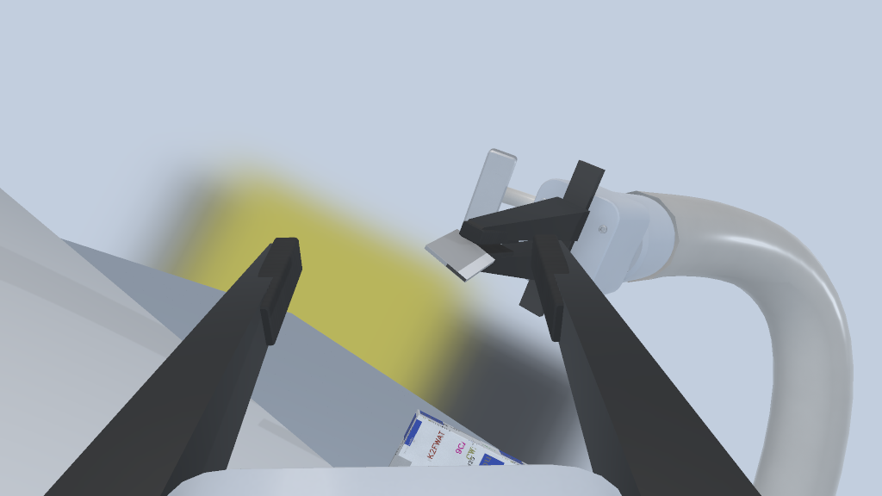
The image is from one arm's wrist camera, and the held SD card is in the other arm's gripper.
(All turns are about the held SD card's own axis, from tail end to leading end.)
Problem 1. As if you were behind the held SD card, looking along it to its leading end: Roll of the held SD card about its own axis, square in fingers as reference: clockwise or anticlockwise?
Anticlockwise
